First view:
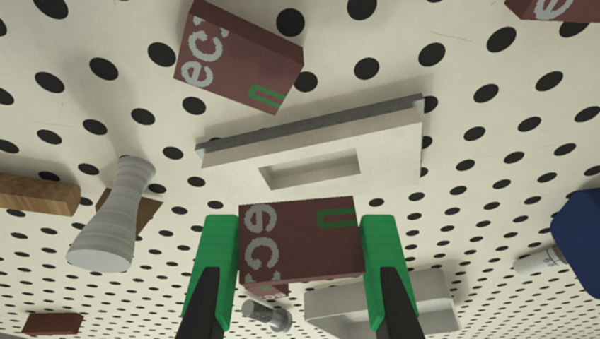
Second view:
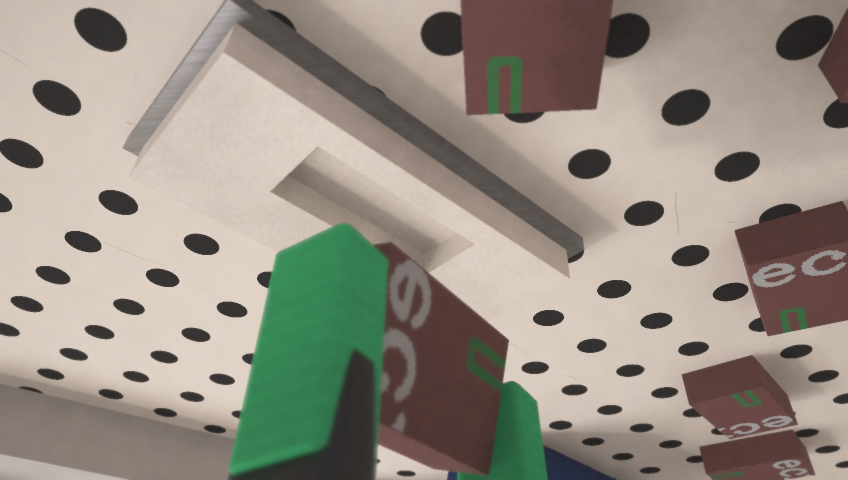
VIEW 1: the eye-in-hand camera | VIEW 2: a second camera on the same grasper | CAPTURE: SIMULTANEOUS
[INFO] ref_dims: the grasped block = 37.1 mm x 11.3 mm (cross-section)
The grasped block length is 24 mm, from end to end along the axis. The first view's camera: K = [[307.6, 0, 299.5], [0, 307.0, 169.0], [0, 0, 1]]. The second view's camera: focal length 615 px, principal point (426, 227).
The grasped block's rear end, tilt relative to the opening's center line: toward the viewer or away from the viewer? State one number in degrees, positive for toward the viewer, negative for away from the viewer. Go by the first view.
-13.8

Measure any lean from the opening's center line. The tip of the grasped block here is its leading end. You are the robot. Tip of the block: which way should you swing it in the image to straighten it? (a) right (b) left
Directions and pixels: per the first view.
a

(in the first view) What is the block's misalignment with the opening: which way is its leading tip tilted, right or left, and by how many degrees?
Left, 3.3 degrees

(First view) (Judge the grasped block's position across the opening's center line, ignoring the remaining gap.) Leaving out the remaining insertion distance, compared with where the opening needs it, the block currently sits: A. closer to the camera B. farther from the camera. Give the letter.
A

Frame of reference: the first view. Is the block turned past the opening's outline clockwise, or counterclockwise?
clockwise

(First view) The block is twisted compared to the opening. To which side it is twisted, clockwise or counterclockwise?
Clockwise
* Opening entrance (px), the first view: (310, 170)
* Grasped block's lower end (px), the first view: (296, 205)
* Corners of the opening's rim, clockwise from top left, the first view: (257, 167), (355, 147), (361, 173), (271, 190)
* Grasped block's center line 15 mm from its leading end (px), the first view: (300, 250)
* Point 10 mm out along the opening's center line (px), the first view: (311, 188)
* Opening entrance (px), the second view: (376, 219)
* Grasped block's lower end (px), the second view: (429, 298)
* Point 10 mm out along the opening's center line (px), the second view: (372, 254)
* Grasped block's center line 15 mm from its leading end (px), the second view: (411, 384)
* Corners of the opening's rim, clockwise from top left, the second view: (269, 191), (317, 146), (475, 244), (423, 276)
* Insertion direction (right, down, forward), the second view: [0.04, -0.77, 0.64]
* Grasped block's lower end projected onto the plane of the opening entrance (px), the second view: (435, 168)
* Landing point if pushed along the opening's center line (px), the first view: (294, 140)

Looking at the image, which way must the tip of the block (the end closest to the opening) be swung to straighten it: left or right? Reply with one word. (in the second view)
left

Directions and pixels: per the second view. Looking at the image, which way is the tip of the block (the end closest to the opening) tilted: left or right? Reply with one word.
right
